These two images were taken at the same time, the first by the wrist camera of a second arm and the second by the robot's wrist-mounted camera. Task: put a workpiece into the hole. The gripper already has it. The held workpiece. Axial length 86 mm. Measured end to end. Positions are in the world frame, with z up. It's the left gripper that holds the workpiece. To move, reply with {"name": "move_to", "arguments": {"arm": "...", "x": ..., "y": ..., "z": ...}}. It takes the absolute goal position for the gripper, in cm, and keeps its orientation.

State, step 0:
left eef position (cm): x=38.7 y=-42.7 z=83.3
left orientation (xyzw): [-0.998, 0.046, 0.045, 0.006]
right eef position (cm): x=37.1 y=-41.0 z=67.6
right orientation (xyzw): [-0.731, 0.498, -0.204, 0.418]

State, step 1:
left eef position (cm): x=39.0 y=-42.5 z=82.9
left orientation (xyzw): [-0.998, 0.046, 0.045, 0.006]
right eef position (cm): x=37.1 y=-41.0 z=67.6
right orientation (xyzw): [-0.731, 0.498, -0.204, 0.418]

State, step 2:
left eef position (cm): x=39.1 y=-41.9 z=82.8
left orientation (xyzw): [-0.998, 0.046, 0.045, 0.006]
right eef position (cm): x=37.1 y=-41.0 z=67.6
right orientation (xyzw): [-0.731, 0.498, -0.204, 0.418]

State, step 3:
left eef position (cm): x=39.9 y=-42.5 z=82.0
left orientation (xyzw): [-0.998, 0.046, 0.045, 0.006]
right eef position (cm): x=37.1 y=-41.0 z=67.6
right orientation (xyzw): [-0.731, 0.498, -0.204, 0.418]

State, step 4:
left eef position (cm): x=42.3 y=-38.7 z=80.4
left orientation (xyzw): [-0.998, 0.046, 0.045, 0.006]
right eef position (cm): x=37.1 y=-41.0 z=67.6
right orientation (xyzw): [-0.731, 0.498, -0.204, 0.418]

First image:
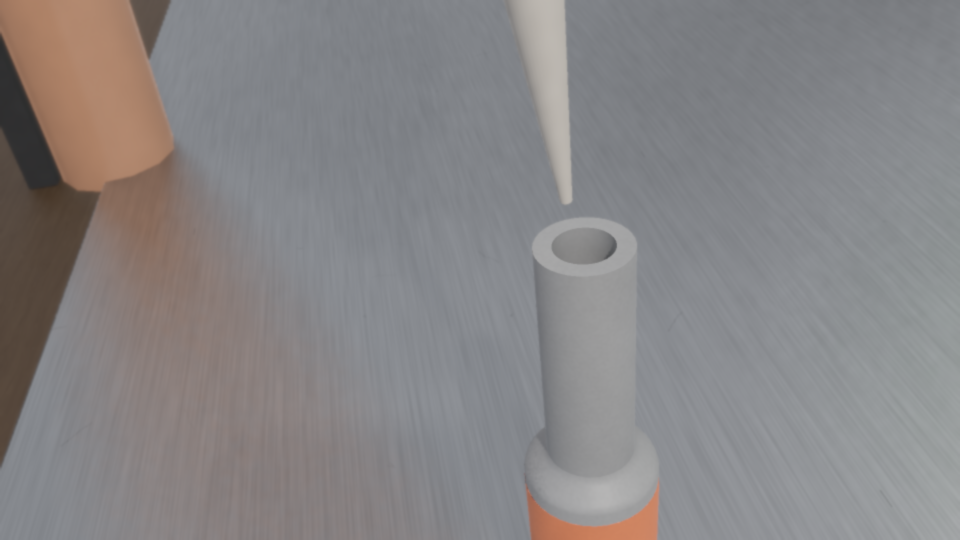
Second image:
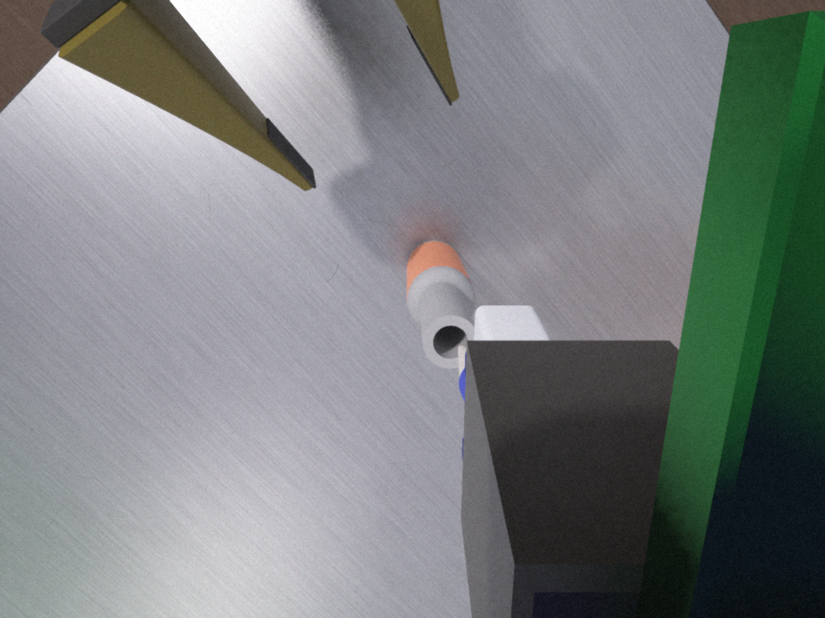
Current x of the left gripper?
42.3 cm
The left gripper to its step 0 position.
{"name": "move_to", "arguments": {"arm": "left", "x": 38.7, "y": -42.7, "z": 83.3}}
